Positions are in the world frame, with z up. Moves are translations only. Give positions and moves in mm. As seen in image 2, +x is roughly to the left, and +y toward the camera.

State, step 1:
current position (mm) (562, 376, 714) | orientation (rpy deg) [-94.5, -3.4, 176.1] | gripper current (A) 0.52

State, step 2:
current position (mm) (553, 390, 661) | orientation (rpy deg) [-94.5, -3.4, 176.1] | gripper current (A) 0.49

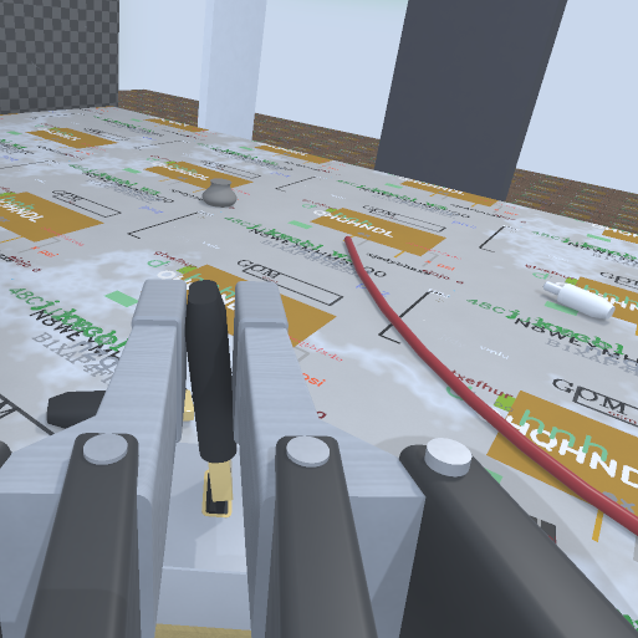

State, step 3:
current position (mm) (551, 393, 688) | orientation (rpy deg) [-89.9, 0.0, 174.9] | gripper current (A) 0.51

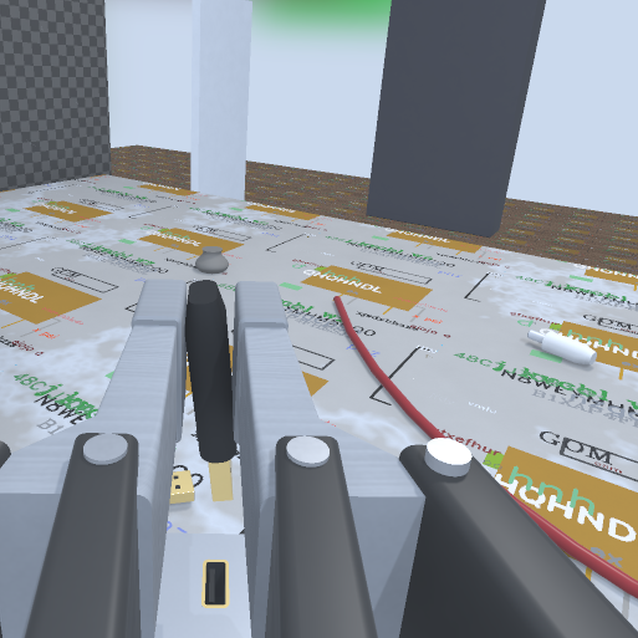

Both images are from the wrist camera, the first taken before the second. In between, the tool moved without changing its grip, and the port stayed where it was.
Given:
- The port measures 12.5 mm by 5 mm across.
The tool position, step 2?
(553, 390, 661)
